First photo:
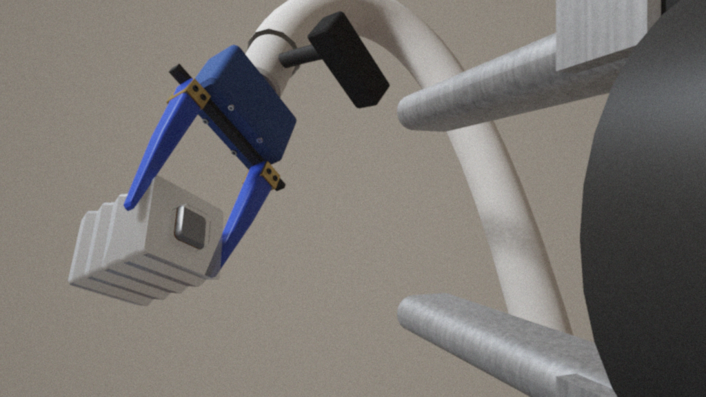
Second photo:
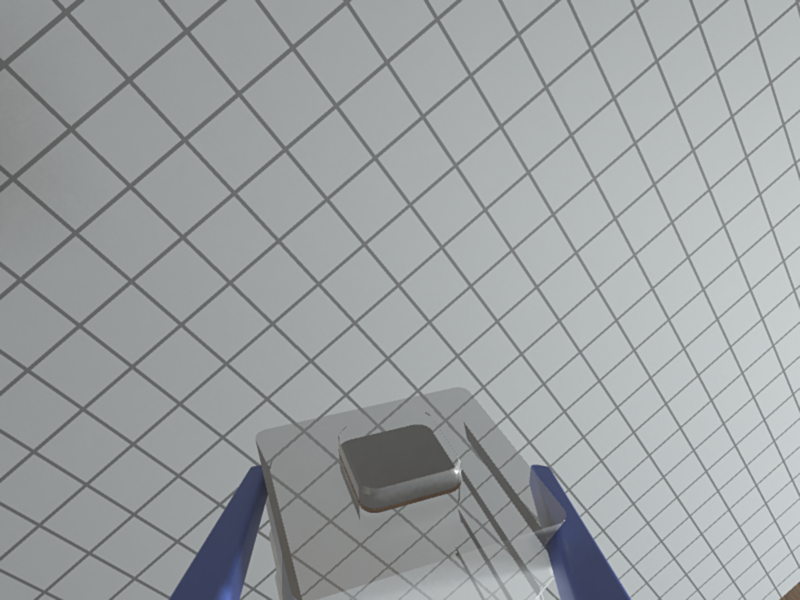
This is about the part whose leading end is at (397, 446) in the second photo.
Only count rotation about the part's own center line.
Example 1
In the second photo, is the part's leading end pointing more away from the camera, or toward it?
toward

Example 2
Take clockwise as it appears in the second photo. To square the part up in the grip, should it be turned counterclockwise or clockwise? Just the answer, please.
clockwise

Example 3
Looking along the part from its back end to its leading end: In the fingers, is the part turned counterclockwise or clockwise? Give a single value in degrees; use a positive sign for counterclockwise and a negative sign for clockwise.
-20

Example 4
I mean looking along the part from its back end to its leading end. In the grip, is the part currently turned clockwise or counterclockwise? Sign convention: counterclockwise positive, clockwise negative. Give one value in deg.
-20
